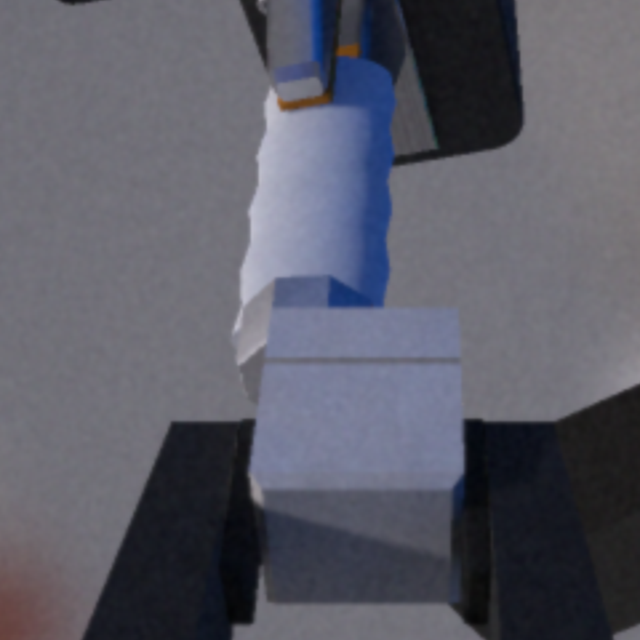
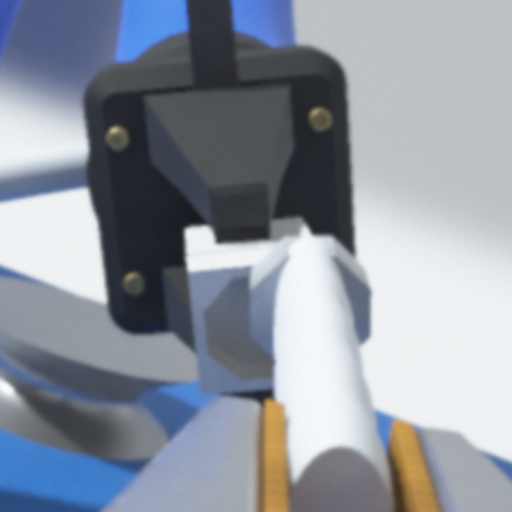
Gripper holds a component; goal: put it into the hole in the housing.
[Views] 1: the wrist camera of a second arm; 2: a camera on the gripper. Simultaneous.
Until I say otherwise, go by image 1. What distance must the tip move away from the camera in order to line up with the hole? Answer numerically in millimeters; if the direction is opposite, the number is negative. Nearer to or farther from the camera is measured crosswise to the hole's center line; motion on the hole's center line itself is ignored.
-7

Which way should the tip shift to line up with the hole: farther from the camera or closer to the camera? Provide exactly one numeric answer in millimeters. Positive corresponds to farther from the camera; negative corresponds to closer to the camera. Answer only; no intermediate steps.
-7

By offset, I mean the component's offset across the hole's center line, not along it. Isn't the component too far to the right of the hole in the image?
No

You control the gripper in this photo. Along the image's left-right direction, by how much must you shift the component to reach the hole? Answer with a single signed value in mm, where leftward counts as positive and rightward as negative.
-7 mm

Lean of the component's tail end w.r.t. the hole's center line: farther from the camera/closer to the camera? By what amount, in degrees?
Closer, 6°

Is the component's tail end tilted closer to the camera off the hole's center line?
Yes
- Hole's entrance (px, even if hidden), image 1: (367, 376)
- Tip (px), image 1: (305, 380)
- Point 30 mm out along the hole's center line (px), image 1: (375, 214)
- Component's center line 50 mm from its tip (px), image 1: (329, 116)
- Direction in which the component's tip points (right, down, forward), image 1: [-0.01, 0.74, -0.67]
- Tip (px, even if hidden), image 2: (307, 288)
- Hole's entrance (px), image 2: (260, 327)
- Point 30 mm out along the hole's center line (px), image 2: (284, 424)
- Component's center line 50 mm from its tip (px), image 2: (332, 487)
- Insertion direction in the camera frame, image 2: [-0.04, -0.23, 0.97]
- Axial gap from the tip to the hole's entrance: 6 mm
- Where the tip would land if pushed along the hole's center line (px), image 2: (301, 274)
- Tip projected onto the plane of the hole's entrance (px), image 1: (302, 418)

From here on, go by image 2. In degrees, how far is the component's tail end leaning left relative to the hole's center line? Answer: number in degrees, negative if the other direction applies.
+6

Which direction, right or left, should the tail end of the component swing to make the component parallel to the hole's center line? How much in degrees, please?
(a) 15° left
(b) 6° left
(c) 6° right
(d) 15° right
c

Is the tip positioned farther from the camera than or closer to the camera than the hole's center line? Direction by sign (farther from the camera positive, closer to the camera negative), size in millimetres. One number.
-6
